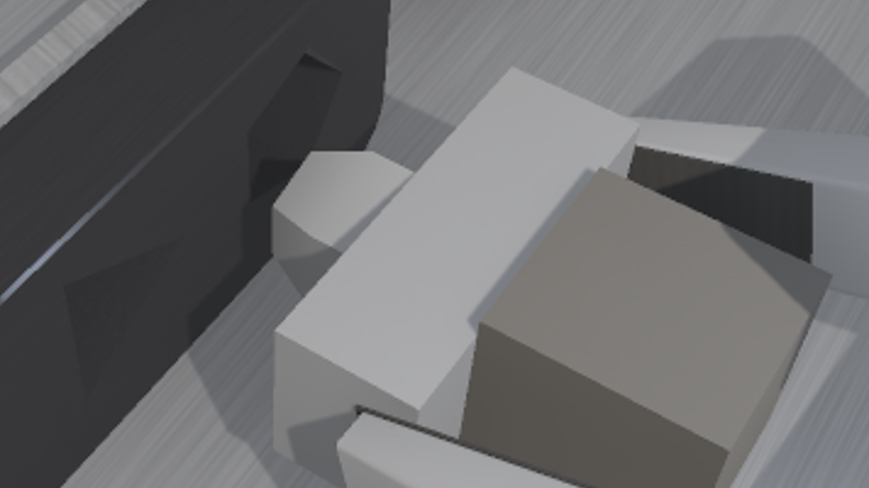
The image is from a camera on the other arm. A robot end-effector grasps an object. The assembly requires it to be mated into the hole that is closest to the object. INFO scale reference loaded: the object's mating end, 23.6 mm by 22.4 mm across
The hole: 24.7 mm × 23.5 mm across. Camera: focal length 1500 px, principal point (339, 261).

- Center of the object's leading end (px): (299, 201)
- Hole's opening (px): (292, 124)
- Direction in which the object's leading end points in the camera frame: [-0.83, -0.44, 0.34]
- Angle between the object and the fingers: 16.8°
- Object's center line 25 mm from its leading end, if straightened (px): (451, 285)
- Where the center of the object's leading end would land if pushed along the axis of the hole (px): (248, 173)

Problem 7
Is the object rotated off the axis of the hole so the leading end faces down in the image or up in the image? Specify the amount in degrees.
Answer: 1.5° down

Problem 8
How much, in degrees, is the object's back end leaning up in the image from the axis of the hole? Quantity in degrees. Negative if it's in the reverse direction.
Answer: +1.5

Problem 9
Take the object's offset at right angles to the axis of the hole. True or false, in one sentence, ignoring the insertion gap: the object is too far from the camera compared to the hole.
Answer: False, it is not too far from the camera.

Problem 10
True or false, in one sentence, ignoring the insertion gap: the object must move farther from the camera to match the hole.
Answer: True, it must move farther from the camera.

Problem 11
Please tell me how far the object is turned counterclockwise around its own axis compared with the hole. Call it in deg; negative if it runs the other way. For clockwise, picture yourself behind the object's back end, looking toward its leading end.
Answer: -3.2

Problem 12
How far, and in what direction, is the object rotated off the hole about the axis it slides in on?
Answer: 3.2 degrees clockwise
